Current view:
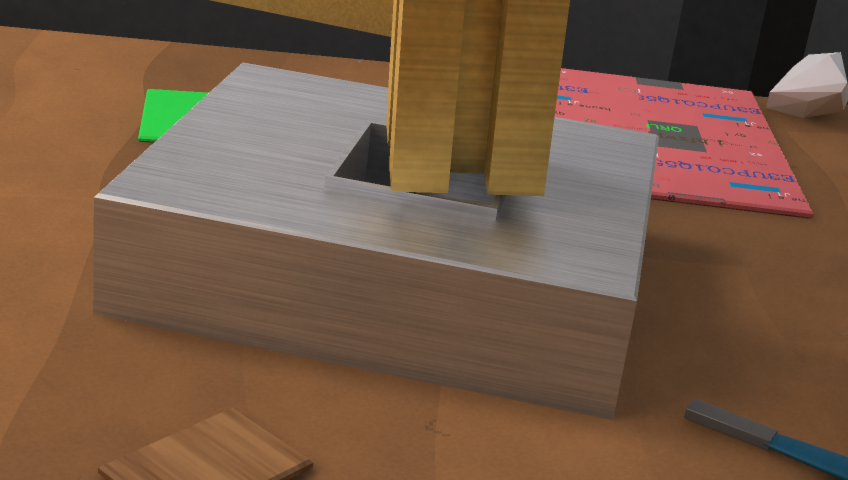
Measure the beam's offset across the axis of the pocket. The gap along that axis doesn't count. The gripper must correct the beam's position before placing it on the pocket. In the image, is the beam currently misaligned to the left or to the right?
To the right

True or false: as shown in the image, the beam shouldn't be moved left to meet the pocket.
False

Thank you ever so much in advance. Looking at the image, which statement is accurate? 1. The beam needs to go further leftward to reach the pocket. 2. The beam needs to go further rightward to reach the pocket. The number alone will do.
1

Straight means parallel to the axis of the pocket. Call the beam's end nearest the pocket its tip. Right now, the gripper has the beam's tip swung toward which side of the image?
Right

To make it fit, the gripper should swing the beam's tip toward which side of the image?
Left

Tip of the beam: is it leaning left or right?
Right.

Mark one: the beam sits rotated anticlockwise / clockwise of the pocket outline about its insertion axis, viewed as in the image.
anticlockwise

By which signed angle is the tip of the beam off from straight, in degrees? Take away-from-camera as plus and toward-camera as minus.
+6°

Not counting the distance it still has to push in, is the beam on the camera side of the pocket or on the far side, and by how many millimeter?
On the camera side, 1.1 mm.
